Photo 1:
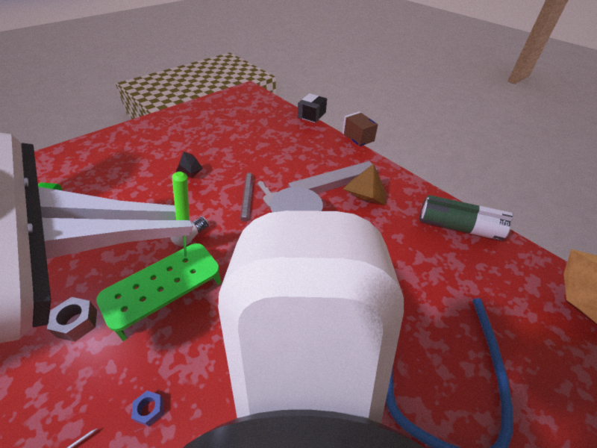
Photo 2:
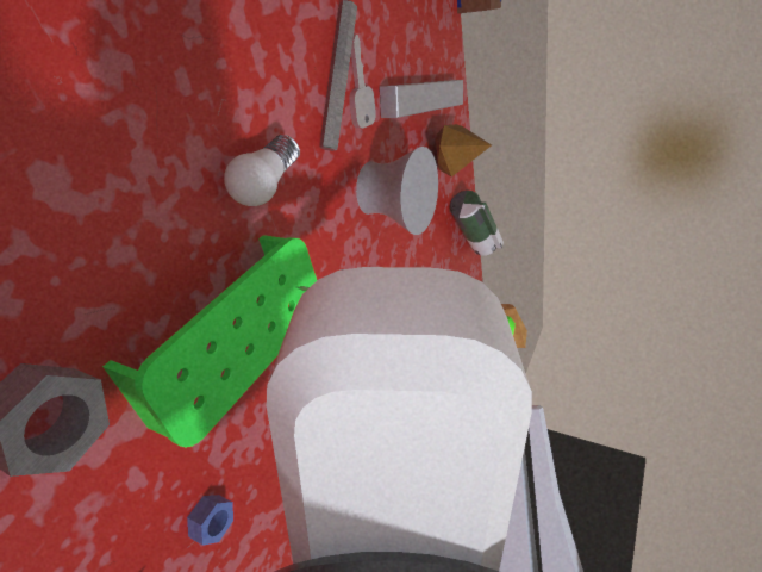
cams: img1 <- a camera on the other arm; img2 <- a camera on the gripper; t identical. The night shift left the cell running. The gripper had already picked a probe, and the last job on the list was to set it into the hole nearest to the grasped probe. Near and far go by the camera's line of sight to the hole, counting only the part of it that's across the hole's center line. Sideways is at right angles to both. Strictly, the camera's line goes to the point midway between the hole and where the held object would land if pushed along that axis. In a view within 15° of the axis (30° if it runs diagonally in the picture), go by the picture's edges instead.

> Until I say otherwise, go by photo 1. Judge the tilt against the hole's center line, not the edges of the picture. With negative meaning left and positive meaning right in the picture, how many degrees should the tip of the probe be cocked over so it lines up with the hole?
8.7°
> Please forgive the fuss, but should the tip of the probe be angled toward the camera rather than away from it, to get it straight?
Yes
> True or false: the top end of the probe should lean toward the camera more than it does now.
False
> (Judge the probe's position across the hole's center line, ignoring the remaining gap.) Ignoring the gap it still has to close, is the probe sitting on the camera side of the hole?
Yes
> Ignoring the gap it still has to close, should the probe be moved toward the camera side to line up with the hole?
No
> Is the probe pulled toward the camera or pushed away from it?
pulled
